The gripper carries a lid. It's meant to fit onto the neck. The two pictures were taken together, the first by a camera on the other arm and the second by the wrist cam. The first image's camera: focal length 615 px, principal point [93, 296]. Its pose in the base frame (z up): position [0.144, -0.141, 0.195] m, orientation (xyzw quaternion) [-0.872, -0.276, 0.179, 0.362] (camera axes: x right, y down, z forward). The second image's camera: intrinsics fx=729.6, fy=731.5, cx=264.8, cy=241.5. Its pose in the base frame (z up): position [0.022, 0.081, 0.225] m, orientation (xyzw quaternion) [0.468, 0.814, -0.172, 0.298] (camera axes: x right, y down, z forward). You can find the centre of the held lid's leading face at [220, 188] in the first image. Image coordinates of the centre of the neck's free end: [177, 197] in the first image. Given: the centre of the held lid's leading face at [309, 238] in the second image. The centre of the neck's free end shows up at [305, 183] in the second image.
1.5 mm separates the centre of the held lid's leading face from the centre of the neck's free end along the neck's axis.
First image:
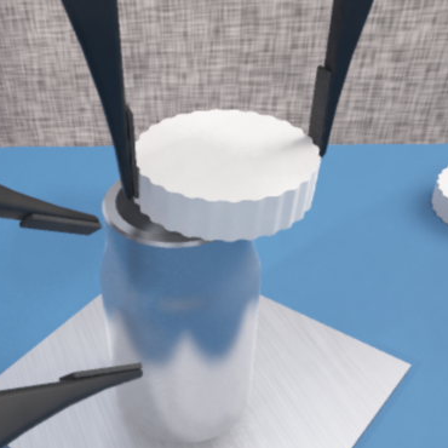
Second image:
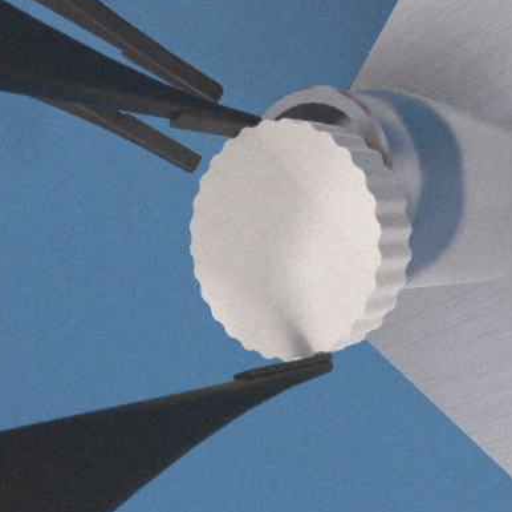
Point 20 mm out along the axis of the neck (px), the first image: [175, 136]
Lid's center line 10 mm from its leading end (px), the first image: [223, 157]
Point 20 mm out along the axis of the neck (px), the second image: [247, 177]
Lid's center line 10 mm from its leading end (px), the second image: [282, 240]
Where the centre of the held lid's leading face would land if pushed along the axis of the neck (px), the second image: [313, 238]
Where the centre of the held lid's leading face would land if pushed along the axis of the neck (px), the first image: [220, 192]

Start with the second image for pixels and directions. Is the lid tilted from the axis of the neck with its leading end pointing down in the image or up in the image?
Up

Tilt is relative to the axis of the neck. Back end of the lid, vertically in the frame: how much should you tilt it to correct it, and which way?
3°, up

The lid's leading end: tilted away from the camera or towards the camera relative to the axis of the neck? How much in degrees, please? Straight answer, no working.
1° away

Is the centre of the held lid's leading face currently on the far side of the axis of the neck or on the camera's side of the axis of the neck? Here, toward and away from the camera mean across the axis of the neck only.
Camera's side

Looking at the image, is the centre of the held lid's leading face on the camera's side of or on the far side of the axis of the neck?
Camera's side
